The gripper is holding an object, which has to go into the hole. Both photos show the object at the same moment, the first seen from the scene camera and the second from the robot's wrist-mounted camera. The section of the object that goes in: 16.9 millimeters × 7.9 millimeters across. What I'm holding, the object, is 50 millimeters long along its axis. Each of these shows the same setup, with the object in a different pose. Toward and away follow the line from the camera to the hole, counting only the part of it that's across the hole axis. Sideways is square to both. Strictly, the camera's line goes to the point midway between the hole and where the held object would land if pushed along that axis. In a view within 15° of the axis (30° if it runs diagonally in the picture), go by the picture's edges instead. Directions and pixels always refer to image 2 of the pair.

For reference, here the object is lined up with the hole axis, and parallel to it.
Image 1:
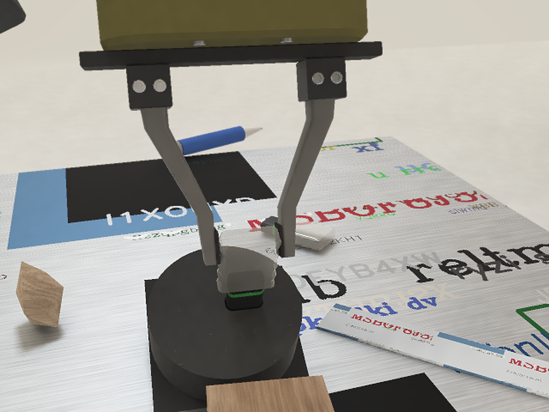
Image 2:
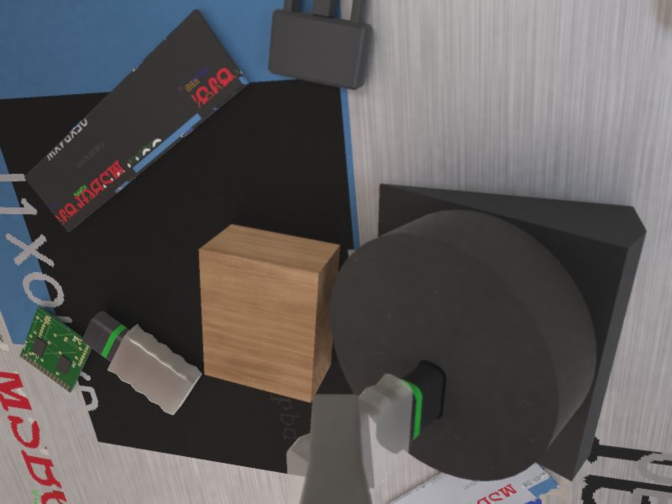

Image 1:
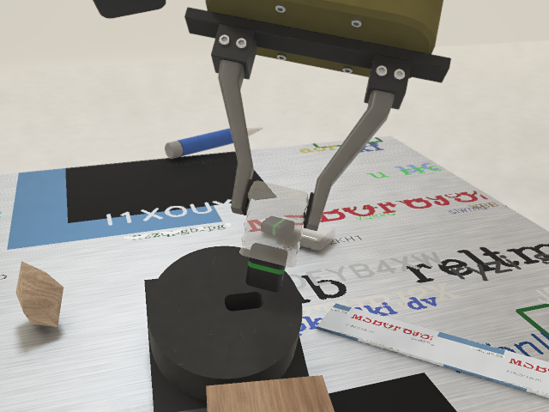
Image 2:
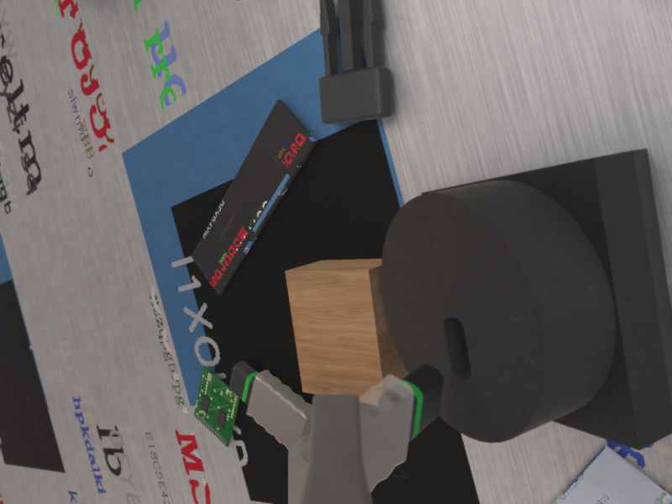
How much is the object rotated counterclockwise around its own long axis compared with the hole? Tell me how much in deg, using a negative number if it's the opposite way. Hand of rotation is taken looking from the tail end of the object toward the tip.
-26
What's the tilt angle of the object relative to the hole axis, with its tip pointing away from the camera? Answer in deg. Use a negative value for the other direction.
+15
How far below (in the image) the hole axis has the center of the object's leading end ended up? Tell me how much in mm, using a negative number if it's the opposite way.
+8
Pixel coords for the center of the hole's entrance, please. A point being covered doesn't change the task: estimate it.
[457, 348]
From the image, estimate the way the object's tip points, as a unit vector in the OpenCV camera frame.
[0.68, -0.31, 0.67]
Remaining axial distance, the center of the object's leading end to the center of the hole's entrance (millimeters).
12 mm
